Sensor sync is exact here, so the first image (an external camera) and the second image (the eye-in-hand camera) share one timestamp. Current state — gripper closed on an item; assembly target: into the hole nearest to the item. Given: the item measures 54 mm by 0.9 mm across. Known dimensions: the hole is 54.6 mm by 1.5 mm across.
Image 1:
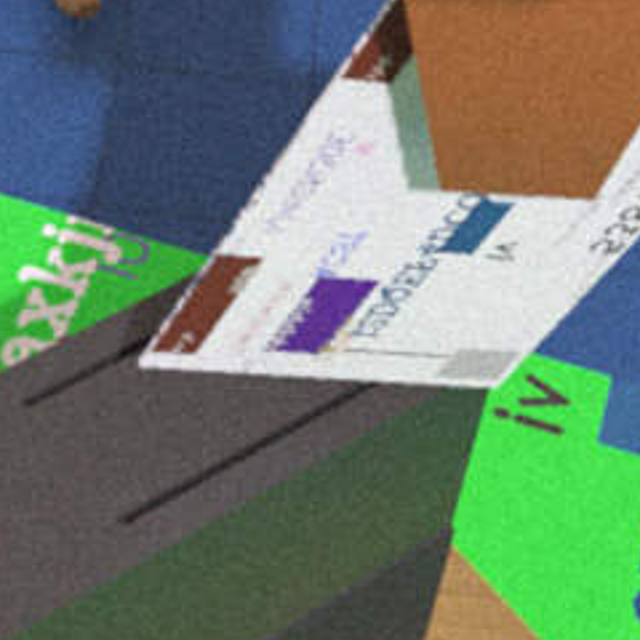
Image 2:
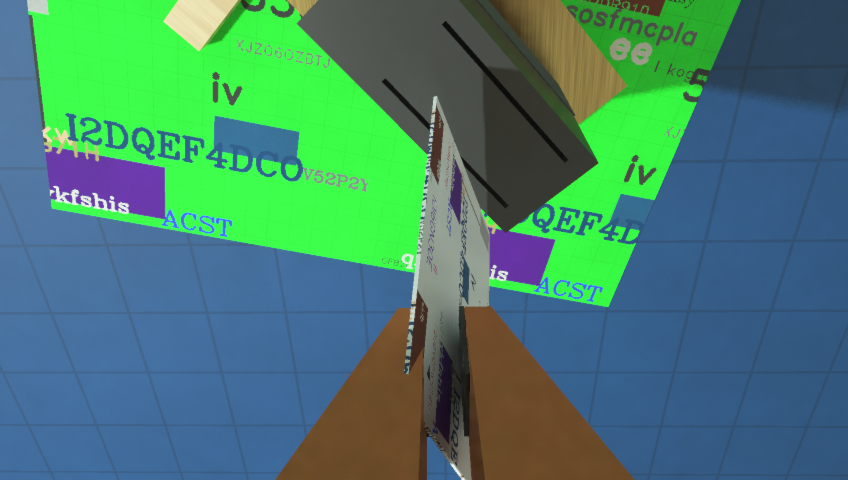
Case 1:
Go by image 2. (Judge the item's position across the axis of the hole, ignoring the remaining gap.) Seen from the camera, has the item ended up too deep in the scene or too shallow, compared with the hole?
Too deep
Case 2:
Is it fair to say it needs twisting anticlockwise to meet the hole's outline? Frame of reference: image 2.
Yes
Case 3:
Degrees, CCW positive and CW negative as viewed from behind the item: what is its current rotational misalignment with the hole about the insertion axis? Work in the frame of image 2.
-25°
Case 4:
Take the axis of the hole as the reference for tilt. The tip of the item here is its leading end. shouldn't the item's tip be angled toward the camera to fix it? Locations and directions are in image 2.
no
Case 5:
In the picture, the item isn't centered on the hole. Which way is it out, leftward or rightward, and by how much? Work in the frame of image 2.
Rightward, 4.3 mm
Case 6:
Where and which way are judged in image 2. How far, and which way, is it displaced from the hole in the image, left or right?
4.3 mm right
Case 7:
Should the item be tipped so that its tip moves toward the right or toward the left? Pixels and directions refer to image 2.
Its tip should move toward the left.
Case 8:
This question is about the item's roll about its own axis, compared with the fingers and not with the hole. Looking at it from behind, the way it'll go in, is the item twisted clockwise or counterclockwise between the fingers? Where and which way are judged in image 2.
counterclockwise
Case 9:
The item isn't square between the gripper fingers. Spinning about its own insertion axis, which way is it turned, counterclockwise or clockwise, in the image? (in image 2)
counterclockwise
